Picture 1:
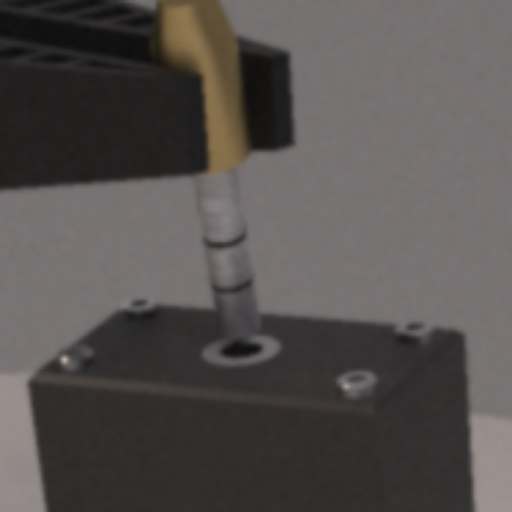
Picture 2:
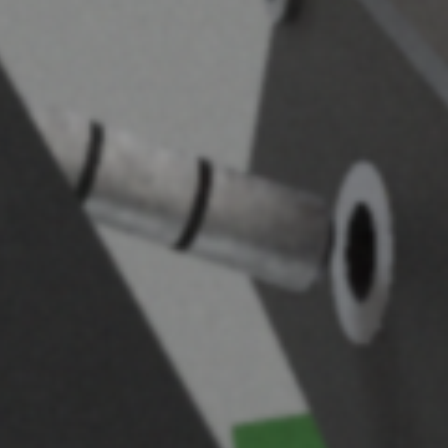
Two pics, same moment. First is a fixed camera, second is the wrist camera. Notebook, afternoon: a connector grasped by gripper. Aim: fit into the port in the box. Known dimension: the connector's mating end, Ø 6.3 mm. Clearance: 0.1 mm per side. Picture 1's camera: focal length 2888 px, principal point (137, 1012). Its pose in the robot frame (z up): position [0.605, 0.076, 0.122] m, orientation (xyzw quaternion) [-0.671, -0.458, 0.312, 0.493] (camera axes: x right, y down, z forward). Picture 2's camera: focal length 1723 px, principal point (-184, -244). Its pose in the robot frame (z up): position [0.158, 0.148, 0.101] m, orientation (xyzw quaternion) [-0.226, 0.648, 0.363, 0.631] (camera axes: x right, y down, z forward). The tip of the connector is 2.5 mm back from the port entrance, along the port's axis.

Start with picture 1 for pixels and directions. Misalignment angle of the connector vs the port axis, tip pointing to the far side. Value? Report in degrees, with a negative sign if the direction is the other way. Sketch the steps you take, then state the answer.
If it were straight, the connector would be seen about 69° from end-on
It's seen about 57° from end-on
Its tail end leans 69 - 57 = 12° to the near side, so its tip points to the far side
Answer: 12
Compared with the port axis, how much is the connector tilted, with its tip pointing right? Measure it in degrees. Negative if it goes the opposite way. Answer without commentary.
3
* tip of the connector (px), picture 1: (240, 333)
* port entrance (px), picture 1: (241, 350)
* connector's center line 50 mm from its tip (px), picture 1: (189, 21)
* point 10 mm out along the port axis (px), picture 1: (234, 285)
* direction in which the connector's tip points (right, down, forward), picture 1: [0.16, 0.69, 0.71]
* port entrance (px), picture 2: (361, 251)
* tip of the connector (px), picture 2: (322, 249)
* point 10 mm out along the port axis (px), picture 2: (211, 235)
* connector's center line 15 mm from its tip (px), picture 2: (108, 176)
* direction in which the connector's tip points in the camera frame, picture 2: [0.95, 0.32, -0.01]
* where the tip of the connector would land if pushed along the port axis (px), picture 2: (360, 253)
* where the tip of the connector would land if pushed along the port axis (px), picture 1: (242, 350)
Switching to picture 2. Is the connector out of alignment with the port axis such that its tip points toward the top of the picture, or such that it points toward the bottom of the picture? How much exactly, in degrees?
down, 12°
